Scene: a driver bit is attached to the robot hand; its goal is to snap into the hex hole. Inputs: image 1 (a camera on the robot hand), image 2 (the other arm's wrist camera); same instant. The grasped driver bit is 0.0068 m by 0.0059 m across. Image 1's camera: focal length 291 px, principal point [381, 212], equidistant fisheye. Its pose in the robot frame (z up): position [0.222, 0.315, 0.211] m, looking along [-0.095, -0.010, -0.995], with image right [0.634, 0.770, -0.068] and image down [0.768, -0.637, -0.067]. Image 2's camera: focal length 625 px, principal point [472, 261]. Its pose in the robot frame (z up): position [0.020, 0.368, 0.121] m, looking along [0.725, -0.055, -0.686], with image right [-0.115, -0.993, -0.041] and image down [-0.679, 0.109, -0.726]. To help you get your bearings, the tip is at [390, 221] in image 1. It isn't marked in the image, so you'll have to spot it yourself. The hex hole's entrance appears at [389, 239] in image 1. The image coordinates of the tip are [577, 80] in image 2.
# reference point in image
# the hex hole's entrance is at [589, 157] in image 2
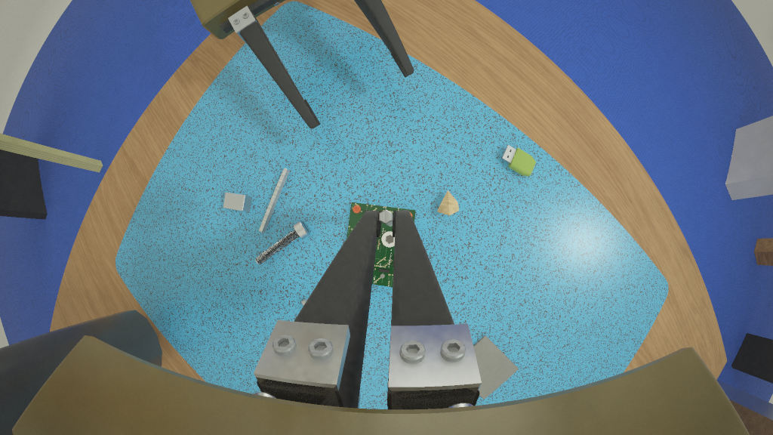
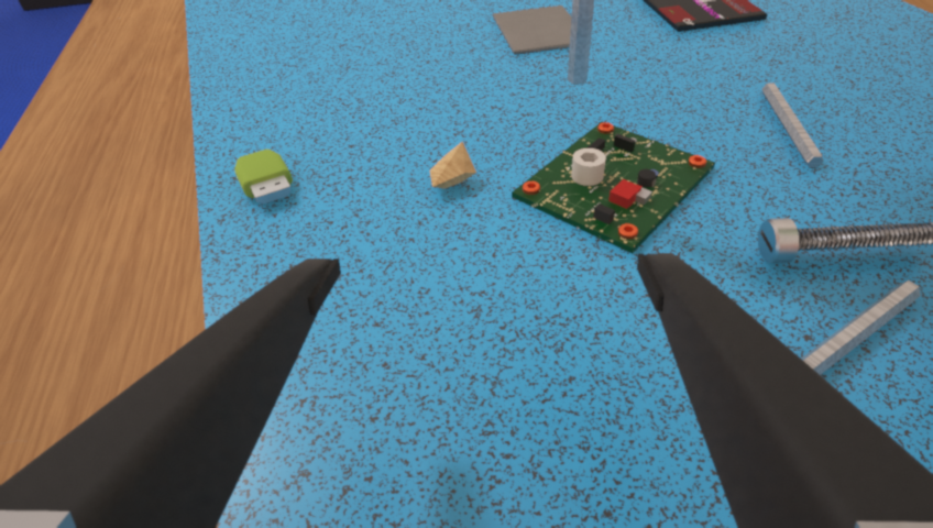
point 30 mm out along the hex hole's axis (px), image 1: [387, 240]
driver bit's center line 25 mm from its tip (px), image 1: [388, 220]
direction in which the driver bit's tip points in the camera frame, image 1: [0.07, 0.07, 1.00]
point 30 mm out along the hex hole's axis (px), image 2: [596, 87]
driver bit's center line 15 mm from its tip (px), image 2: [580, 38]
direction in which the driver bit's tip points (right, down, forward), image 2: [0.04, 0.73, 0.69]
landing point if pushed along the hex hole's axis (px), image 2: [569, 171]
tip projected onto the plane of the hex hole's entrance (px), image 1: [392, 223]
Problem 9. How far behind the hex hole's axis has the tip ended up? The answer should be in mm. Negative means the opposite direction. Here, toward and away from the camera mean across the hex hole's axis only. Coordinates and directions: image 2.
-11
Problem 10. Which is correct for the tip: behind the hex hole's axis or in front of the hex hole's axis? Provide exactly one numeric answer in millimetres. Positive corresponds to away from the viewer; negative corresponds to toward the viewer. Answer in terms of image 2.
-11
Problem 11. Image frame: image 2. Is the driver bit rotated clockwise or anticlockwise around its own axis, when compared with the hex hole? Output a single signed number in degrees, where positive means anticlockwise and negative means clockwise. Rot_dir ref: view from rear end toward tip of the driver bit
8
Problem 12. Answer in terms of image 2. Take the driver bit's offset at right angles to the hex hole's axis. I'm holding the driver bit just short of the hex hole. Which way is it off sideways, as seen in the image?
Left.
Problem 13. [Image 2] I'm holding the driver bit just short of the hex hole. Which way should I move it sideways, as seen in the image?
Right.
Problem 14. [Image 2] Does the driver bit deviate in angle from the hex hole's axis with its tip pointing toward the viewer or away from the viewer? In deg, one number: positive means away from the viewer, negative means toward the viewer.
0
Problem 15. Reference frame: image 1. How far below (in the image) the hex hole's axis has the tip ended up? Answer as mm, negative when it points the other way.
-13
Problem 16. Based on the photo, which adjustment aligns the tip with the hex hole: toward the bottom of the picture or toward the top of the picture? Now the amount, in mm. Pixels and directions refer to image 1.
13 mm down
